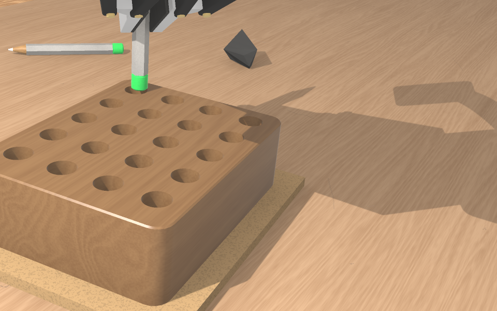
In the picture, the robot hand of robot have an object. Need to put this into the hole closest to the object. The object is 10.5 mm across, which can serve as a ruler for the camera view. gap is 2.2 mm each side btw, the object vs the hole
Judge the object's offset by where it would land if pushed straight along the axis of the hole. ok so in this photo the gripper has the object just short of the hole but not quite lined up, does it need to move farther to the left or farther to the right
farther to the left
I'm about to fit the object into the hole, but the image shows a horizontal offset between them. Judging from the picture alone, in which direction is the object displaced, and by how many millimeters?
Right, 2.0 mm.
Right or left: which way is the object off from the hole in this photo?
It's off to the right.
